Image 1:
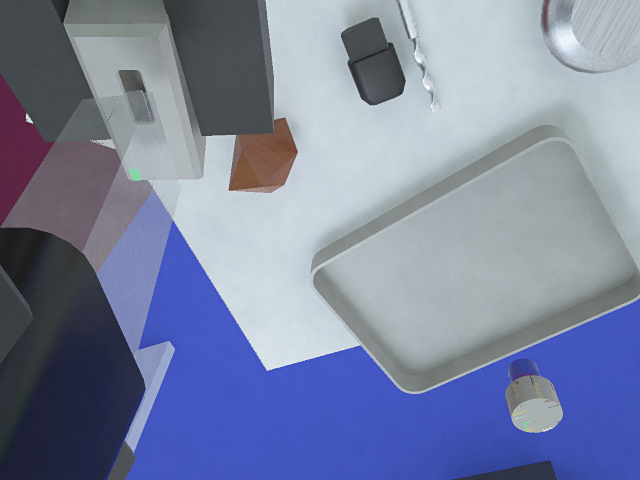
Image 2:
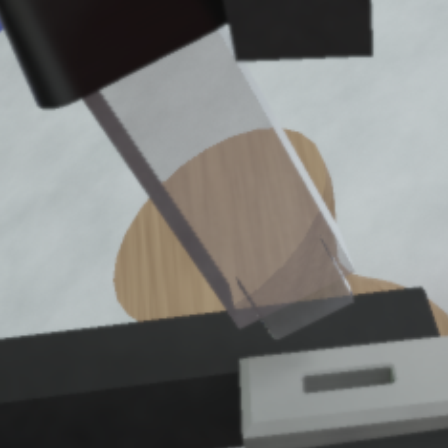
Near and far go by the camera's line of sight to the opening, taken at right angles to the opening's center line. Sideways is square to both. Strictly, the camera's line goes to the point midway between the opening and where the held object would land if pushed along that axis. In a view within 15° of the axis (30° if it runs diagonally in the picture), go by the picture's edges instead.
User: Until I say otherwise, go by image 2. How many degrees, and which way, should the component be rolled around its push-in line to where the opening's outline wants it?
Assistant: 7° clockwise.
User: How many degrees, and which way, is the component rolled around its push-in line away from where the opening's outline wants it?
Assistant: 7° counterclockwise.
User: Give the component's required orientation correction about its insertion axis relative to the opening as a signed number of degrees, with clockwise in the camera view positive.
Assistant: 7°
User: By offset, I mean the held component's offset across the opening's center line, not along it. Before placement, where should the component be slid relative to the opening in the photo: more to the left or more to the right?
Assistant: It should be slid more to the right.
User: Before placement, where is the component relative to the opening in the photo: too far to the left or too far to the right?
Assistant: It's too far to the left.
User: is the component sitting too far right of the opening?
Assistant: no
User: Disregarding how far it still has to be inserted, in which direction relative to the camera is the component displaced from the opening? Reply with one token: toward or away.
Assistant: away
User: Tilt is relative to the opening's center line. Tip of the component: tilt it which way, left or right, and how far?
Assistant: 21° to the left
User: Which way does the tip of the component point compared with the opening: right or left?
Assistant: Right
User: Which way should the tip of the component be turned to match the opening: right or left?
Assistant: Left
